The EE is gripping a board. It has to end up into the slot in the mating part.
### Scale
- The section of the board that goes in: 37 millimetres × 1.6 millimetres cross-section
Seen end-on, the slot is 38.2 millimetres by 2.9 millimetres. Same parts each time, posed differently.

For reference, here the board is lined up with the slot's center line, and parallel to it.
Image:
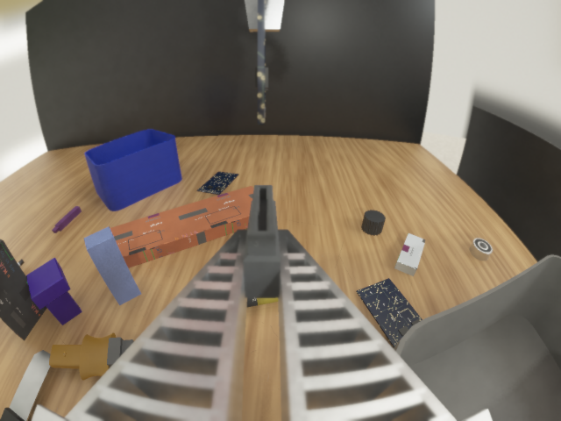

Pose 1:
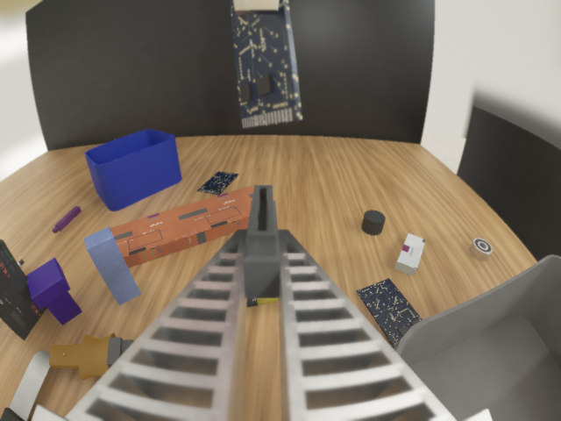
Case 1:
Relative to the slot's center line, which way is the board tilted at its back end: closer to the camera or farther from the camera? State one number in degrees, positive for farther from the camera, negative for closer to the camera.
6.5

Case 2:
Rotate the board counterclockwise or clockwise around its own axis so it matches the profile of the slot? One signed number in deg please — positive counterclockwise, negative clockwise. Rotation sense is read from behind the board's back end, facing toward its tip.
-29.8

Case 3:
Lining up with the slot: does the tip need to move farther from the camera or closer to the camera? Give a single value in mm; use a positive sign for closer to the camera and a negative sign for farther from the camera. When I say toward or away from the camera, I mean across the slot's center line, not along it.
2.7

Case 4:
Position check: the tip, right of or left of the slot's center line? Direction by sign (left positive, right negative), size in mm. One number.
-1.4

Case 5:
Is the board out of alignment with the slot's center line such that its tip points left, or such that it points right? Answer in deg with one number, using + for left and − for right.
-5.6

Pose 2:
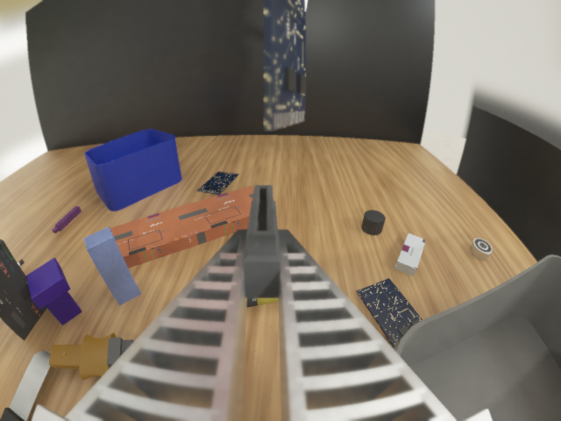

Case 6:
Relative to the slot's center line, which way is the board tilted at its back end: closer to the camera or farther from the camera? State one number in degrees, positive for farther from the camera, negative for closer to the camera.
0.0

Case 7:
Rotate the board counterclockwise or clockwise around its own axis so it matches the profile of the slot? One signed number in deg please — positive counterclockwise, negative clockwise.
20.3

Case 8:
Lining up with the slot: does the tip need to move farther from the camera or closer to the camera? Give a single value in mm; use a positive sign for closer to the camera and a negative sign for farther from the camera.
-8.0

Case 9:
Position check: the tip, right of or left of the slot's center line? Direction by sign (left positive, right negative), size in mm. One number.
-8.2

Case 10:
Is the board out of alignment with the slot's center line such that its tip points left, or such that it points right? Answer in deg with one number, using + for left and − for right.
0.0

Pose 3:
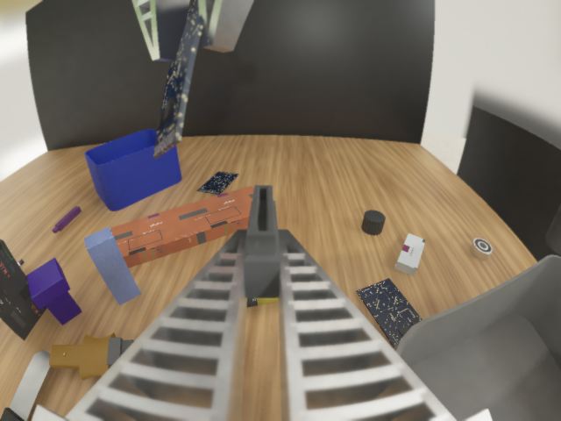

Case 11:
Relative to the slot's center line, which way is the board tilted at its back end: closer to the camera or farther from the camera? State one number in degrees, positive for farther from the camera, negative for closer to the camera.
21.1

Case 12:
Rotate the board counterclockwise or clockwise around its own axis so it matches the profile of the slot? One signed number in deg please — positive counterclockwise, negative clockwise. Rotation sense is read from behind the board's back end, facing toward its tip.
-33.3

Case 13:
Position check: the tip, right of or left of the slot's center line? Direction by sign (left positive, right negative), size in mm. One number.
32.2

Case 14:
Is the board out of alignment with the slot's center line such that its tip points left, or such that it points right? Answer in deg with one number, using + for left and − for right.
9.2

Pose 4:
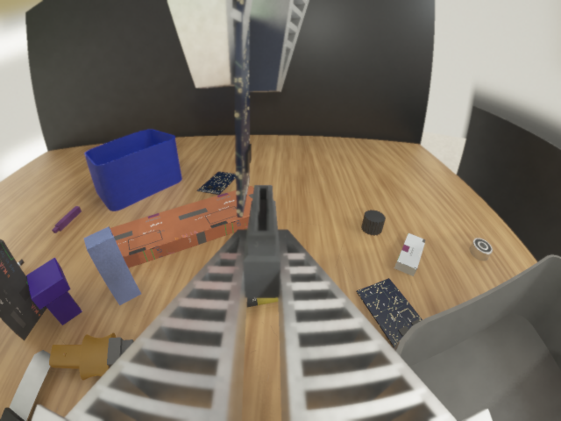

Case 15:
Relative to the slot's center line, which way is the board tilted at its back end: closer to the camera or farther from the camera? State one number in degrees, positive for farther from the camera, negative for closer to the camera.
1.1

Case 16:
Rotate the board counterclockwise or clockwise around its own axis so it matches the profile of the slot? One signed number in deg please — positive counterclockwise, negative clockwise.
-0.4

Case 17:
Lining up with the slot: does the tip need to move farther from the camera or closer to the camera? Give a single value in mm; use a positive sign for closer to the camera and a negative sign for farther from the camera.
-0.1

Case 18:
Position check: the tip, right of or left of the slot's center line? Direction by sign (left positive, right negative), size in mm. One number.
6.2

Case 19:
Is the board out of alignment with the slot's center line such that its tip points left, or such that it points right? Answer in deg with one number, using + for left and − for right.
0.8

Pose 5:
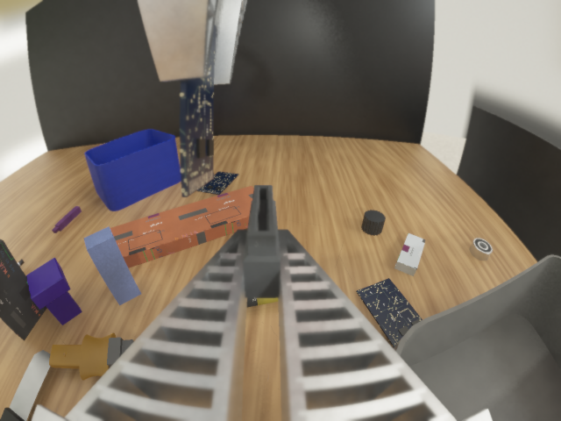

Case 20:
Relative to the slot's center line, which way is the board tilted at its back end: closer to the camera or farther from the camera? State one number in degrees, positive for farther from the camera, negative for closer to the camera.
9.1

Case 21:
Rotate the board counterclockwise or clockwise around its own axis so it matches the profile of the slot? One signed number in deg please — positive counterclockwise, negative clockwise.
-0.2

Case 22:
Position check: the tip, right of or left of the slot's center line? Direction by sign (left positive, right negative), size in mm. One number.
21.1

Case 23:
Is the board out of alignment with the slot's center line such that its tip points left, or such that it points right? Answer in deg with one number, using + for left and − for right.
1.8

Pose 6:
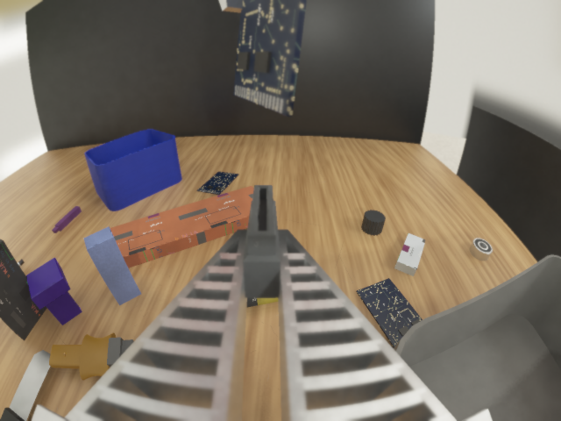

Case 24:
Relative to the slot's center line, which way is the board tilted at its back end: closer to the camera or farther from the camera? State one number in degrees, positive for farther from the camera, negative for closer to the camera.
-8.7

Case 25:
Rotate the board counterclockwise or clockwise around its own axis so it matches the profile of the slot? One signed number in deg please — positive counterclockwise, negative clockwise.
-27.7

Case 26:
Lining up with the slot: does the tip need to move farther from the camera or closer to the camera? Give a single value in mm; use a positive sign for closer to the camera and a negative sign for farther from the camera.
-3.1

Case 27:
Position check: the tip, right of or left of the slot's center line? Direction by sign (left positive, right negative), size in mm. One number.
1.6

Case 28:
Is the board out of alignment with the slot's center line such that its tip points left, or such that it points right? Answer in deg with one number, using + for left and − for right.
5.5

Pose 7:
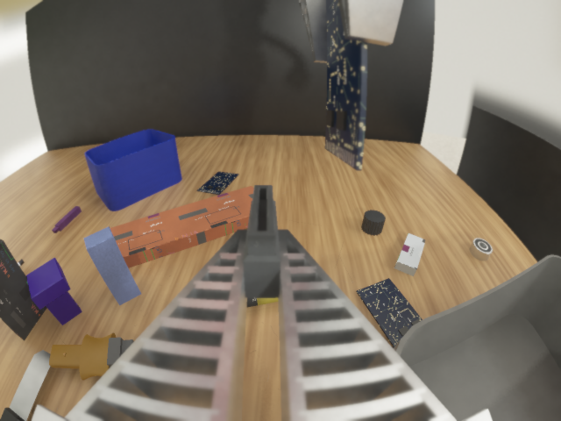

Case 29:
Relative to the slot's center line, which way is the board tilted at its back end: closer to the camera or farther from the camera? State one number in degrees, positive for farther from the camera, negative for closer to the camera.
1.3

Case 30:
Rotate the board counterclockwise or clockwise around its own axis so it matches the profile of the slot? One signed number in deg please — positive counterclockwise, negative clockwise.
-1.0

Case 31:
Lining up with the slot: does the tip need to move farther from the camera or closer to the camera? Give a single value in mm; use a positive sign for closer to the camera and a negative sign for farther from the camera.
4.2

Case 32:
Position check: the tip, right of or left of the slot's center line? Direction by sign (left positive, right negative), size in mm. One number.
-26.1
